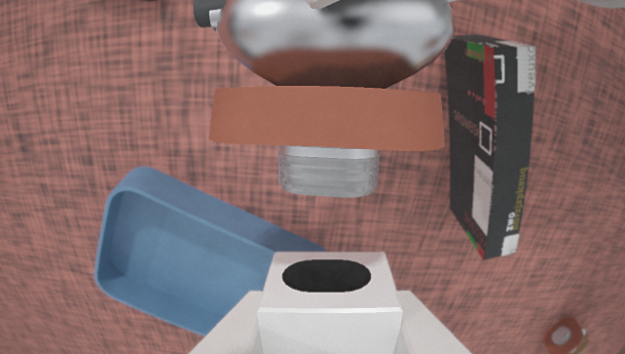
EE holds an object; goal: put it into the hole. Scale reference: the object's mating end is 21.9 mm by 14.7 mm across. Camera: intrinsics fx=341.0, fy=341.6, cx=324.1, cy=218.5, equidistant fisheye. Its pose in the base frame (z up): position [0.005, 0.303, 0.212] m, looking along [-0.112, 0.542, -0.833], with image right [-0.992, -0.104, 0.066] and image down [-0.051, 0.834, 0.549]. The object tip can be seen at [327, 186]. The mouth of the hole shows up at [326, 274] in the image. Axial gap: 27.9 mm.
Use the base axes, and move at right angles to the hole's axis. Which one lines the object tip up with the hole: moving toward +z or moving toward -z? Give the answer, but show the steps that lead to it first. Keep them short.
Move to the right ≈ -0.4 mm, along [-0.99, -0.11, 0.07]
Move away from the viewer ≈ 8.5 mm, along [-0.09, 0.19, -0.98]
z: -0.4 × 0.07 + 8.5 × -0.98 = -8.4 mm
So: -z
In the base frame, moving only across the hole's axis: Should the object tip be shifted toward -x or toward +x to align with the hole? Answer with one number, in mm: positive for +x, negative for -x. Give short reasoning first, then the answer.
Move to the right ≈ -0.4 mm, along [-0.99, -0.11, 0.07]
Move away from the viewer ≈ 8.5 mm, along [-0.09, 0.19, -0.98]
x: -0.4 × -0.99 + 8.5 × -0.09 = -0.4 mm
So: -0.4
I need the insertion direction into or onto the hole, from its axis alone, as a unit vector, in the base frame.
[-0.10, 0.98, 0.20]
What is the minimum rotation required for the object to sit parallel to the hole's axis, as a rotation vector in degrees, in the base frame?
[0, 0, 2]
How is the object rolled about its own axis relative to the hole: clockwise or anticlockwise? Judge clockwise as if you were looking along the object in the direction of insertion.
clockwise
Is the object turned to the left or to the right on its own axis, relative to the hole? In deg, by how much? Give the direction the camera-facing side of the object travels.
8° left
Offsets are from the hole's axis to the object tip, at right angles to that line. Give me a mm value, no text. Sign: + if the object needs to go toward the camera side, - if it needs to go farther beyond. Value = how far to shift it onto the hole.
-8.5
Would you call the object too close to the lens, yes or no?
Yes
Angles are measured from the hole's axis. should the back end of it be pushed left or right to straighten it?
left
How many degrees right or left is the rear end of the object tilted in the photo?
2° right.
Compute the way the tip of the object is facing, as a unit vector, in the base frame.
[-0.07, 0.98, 0.19]
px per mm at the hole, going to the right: 3.6
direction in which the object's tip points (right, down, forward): [-0.02, 0.93, 0.38]
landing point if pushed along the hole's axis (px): [328, 291]
